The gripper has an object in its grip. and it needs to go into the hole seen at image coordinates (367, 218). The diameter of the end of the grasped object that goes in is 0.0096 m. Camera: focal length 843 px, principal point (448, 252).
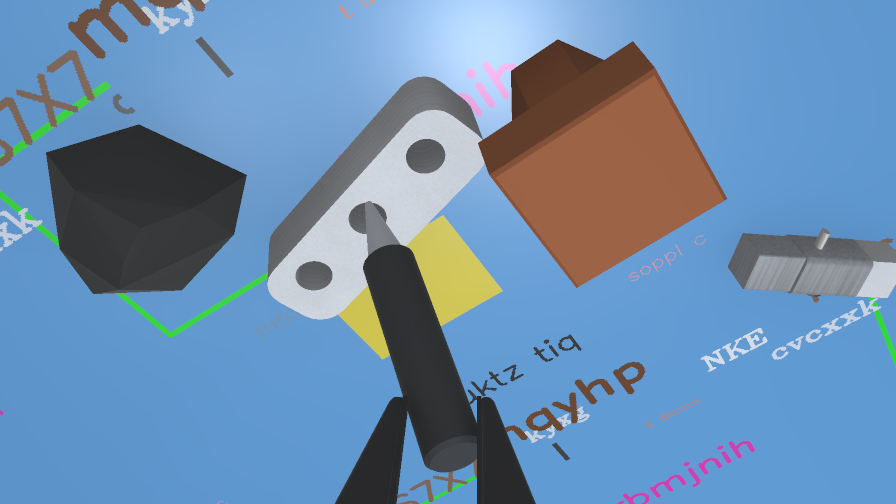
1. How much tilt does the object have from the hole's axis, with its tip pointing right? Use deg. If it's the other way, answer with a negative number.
-8

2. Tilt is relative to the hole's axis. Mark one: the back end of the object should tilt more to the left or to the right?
left

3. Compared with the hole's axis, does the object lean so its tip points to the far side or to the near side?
Near side

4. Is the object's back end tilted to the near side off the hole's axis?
No

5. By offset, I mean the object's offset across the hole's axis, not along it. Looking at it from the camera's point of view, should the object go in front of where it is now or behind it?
behind
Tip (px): (368, 203)
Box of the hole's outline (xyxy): [348, 202, 386, 234]
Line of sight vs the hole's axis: 34 deg
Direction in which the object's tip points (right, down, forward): [-0.29, -0.71, 0.64]
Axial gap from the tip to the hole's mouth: 24 mm
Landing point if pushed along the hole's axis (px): (362, 158)
